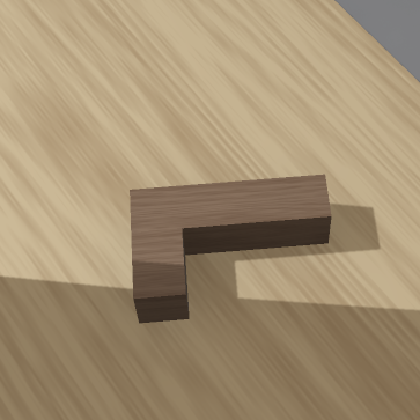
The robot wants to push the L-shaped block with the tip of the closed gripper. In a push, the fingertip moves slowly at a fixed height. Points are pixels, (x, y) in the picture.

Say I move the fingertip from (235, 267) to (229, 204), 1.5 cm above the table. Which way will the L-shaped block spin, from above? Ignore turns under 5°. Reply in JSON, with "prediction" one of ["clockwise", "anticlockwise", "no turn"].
{"prediction": "anticlockwise"}
